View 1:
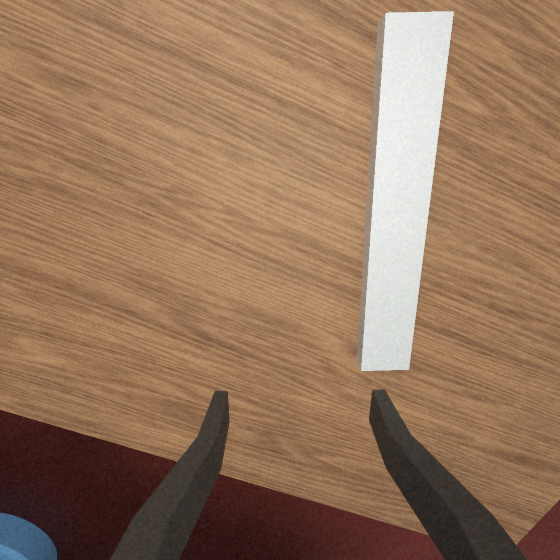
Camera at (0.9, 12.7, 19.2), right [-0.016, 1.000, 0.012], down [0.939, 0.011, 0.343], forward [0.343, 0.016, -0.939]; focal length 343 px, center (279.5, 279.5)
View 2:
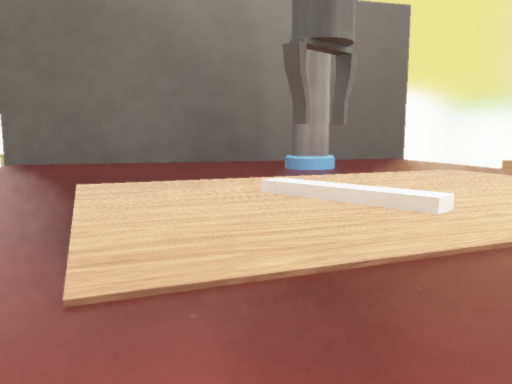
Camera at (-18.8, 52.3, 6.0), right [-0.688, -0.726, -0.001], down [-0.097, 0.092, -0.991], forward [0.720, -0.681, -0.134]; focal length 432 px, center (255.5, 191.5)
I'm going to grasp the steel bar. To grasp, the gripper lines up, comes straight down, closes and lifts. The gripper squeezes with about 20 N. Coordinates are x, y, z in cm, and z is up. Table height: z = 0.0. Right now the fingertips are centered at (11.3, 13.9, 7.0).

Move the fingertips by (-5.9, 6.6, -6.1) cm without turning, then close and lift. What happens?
It's held firmly, and lifts cleanly.
